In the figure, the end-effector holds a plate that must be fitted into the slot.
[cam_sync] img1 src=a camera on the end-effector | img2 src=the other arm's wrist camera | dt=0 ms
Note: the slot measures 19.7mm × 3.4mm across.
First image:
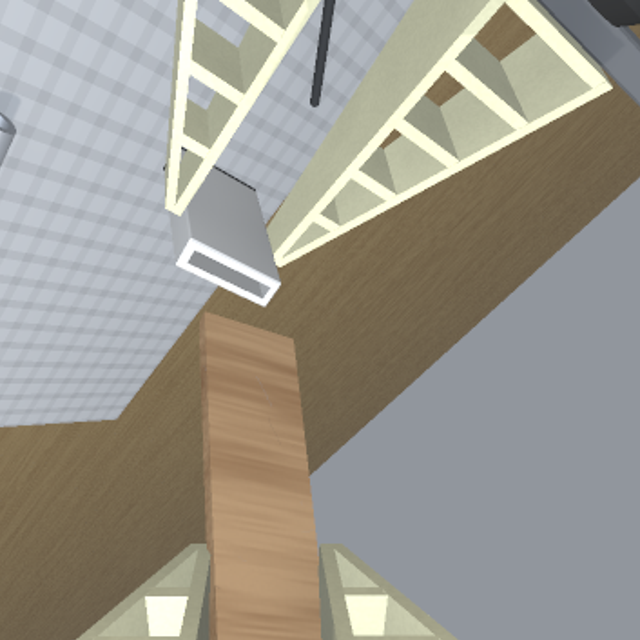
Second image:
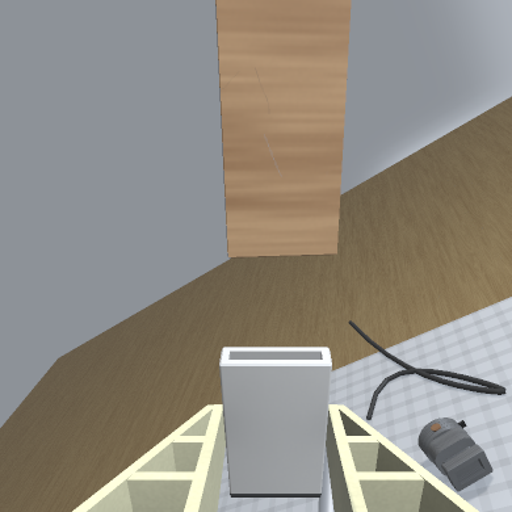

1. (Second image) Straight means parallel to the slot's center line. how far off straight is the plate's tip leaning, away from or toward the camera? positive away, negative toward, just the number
-9°
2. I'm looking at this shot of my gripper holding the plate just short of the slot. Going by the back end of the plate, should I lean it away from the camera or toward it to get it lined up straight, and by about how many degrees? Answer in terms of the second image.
Toward the camera, 9°
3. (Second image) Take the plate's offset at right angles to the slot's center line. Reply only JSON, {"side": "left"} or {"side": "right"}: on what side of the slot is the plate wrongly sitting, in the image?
{"side": "right"}
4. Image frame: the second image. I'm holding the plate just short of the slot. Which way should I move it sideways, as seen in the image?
Left.
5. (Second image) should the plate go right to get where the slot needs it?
no
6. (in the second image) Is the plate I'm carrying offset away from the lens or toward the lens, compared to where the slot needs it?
It's offset toward the lens.
